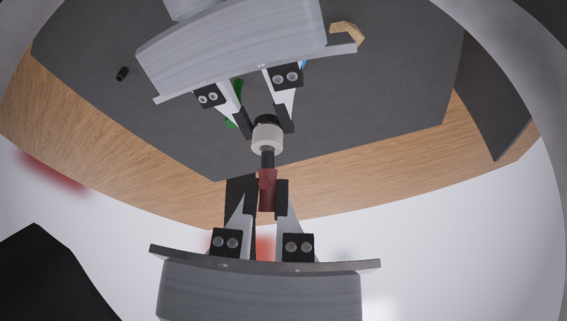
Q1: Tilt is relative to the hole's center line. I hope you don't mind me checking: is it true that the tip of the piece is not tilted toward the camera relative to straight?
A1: No
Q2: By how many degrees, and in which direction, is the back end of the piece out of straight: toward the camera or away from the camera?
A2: 14°, away from the camera
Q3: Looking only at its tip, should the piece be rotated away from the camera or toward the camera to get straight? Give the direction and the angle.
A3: Away from the camera, 14°
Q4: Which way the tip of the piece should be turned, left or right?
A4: It should be turned to the right.
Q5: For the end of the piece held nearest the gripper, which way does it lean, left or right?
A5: right
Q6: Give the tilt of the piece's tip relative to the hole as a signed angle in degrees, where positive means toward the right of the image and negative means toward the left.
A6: -3°
